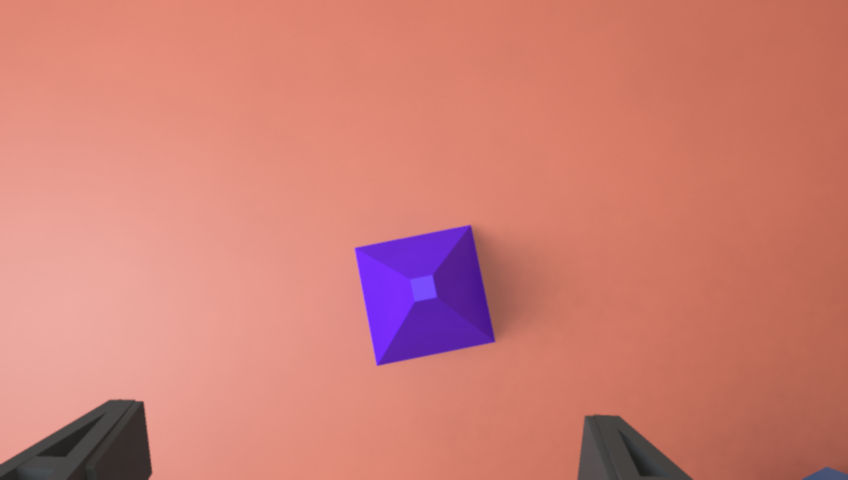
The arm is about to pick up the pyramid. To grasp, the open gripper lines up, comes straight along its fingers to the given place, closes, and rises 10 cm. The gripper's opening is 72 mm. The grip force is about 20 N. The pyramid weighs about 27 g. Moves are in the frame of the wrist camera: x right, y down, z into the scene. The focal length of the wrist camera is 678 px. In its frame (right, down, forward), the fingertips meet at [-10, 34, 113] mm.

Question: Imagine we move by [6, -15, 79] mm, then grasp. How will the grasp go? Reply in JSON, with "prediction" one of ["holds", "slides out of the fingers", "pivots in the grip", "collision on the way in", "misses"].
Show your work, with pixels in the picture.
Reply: Open fingertips: [284, 304] and [538, 311]
Their height above the table: 34 mm
Way in: clear.
The fingers overlap it by 11 mm from their tips.
Width at the pads: 16 mm
Once gripped, the pads press on it about 25° from head-on.
Weight: about 27 g
Center of mass: [424, 293]
The pads can hold that.
Answer: {"prediction": "holds"}

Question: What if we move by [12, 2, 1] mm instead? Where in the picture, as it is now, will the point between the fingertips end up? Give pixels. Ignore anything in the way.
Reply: [435, 454]

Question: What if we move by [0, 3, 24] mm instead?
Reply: [374, 423]

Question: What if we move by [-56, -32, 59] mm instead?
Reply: [164, 247]

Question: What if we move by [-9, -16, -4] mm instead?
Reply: [304, 353]
